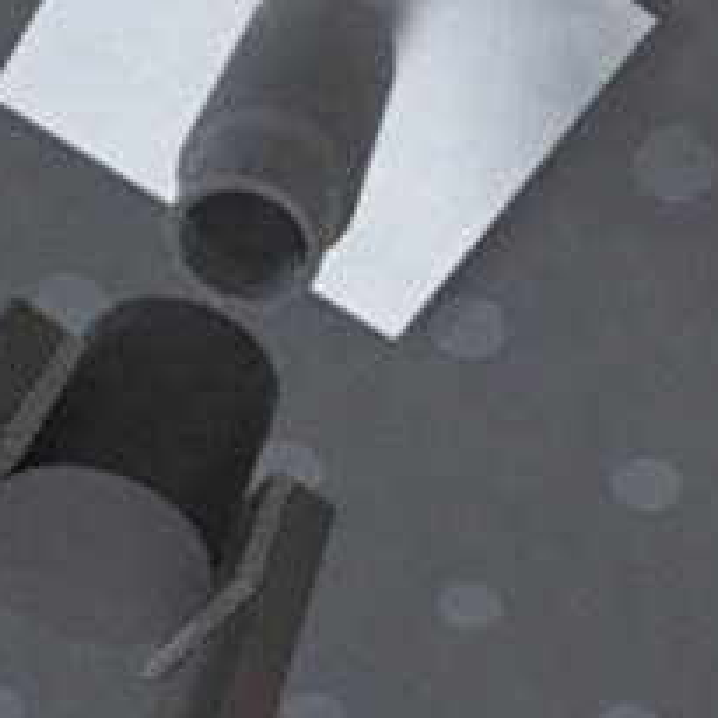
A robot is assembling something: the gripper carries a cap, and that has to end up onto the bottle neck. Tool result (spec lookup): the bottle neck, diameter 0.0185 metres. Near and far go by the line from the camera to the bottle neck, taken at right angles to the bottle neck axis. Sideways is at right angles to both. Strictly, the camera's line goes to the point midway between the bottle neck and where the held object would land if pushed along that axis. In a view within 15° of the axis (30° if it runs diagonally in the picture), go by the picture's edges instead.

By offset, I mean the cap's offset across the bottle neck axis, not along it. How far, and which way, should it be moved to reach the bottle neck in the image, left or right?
0.9 mm right

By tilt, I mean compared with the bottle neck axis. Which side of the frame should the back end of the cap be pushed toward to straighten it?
Right

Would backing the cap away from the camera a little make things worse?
Yes

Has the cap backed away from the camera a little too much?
Yes

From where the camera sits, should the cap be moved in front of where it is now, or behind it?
in front
